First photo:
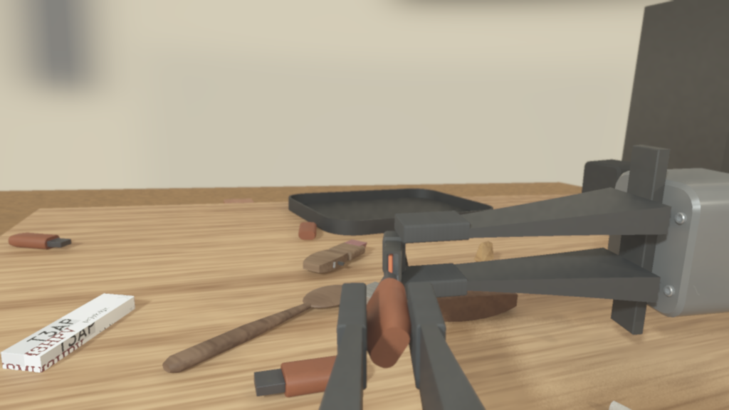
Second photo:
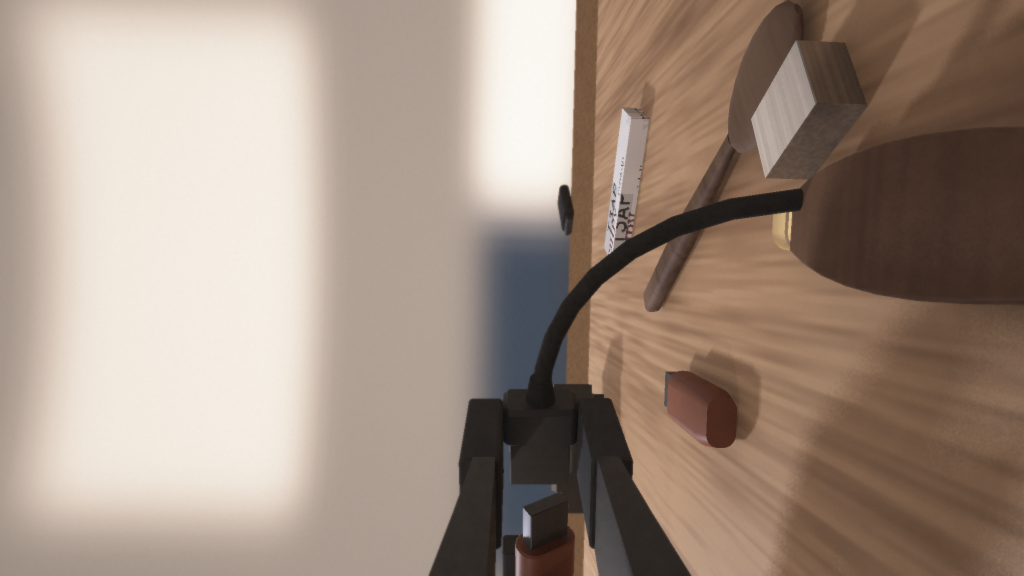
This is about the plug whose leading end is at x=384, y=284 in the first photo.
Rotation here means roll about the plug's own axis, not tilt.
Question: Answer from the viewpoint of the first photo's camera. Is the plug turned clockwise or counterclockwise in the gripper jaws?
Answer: clockwise
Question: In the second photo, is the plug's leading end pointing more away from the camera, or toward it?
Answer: toward
